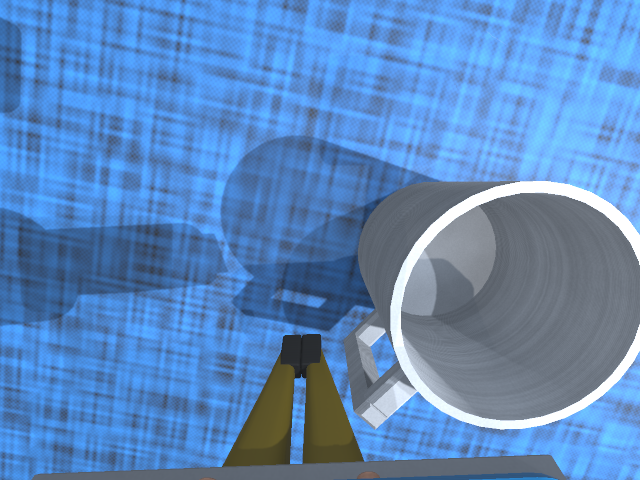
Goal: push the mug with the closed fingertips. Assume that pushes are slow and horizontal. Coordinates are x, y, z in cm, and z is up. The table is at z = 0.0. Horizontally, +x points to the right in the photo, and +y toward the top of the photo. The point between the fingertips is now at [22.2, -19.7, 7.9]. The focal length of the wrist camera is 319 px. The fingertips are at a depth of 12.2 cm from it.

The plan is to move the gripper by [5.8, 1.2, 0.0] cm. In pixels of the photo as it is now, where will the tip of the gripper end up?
[458, 312]

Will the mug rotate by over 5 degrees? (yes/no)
no

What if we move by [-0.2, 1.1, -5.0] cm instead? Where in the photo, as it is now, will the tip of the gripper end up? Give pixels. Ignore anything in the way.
[303, 275]

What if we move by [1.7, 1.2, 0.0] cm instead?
[347, 311]

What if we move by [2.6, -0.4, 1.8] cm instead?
[377, 377]

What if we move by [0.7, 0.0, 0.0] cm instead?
[320, 340]

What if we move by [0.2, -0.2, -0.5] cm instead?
[308, 339]

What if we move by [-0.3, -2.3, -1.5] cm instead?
[298, 372]

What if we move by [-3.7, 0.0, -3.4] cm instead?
[230, 306]
